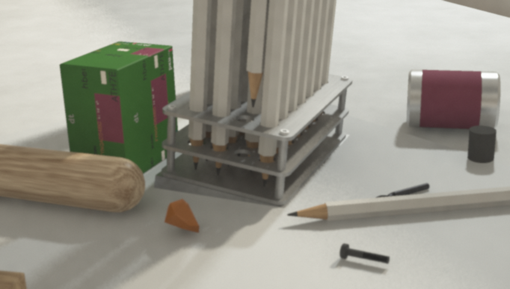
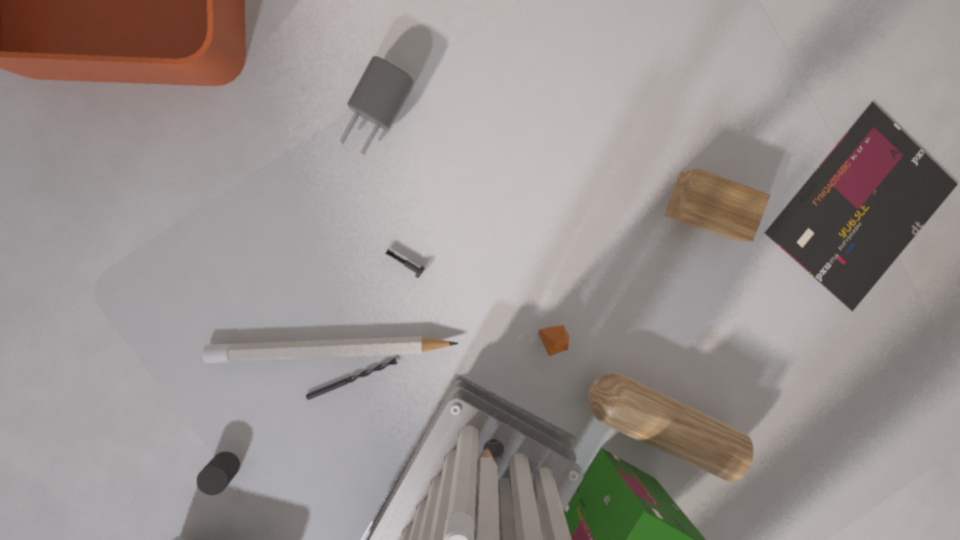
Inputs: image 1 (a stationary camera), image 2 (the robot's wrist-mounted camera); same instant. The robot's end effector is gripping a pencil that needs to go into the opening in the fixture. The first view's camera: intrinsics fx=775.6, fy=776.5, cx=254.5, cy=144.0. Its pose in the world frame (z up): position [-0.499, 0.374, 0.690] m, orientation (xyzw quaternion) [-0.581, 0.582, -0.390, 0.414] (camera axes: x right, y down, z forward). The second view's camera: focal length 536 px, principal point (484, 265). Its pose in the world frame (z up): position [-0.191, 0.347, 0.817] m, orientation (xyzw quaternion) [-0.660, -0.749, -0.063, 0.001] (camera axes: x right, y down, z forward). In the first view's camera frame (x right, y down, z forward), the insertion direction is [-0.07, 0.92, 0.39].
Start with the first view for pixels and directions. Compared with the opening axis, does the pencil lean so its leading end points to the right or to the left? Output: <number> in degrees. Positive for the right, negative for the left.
0
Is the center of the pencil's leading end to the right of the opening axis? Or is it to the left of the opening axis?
right
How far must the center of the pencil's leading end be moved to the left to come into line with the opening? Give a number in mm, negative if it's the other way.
4
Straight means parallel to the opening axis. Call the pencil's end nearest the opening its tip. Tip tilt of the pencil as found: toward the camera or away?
As found, the tip is tilted 2° toward the camera.
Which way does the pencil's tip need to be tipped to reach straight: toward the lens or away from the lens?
Away from the lens, by 2°.
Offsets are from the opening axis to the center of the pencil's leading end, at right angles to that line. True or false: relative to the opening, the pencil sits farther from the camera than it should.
False
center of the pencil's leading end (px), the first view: (252, 107)
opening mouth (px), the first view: (245, 118)
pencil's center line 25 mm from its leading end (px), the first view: (256, 64)
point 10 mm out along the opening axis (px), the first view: (246, 102)
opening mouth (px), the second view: (493, 449)
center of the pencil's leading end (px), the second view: (486, 447)
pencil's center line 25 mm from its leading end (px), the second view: (486, 469)
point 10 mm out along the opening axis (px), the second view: (493, 456)
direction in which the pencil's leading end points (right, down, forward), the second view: [0.01, -0.07, 1.00]
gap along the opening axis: 9 mm
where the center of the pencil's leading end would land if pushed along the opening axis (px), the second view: (486, 441)
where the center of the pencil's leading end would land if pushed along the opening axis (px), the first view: (252, 121)
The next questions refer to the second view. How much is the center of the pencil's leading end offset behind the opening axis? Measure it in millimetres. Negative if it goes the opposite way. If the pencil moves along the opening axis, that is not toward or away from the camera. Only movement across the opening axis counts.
-4
